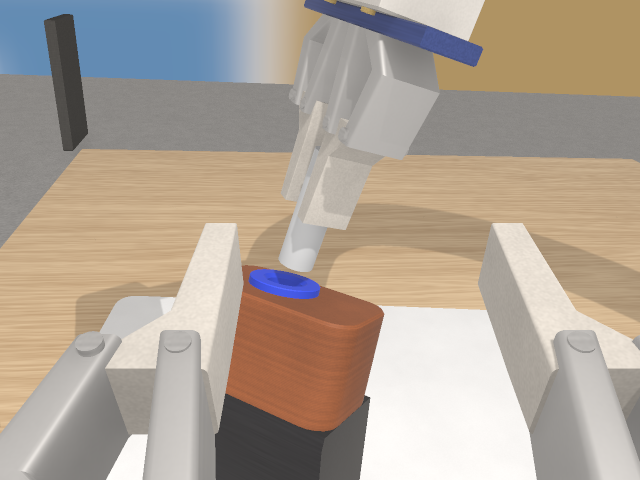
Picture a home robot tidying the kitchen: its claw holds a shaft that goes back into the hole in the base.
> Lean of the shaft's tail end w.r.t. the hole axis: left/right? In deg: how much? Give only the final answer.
right, 6.4 deg

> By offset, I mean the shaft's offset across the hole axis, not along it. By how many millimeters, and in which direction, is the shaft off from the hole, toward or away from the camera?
4.5 mm away from the camera

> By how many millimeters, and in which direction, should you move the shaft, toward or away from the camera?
4.5 mm toward the camera

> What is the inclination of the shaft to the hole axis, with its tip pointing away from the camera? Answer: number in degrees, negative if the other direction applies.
12.2

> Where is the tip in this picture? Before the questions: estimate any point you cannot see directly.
(295, 262)

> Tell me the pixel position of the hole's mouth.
(285, 279)

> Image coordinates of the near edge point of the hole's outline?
(284, 284)

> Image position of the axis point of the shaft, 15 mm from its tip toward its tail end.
(306, 231)

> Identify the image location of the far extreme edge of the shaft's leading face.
(297, 256)

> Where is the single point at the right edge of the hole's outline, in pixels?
(303, 283)

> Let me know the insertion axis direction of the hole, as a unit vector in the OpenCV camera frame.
[-0.21, 0.96, 0.16]

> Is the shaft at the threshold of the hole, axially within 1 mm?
no

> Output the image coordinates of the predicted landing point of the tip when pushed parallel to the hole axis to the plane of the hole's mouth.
(292, 278)

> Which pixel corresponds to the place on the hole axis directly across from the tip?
(288, 263)

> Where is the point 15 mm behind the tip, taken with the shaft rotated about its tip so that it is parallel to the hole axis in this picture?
(302, 228)
